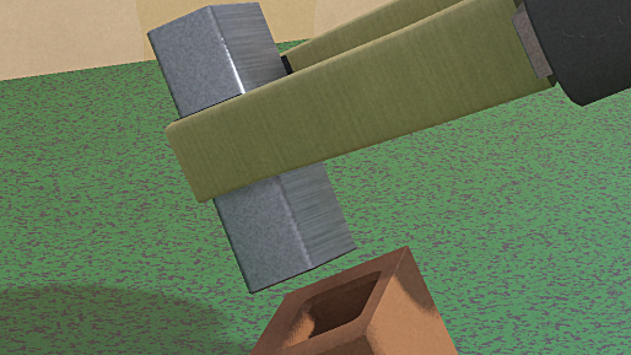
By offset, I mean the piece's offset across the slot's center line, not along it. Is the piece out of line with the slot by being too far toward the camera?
No

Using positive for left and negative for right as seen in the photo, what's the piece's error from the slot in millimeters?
+2.1 mm

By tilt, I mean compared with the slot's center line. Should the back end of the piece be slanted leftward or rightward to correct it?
It should be slanted leftward.

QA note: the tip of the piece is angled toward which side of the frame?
Left

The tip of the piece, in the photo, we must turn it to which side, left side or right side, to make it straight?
right

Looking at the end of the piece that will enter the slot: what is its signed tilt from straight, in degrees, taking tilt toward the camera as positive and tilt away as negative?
11°

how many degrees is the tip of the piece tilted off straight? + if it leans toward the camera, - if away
+11°
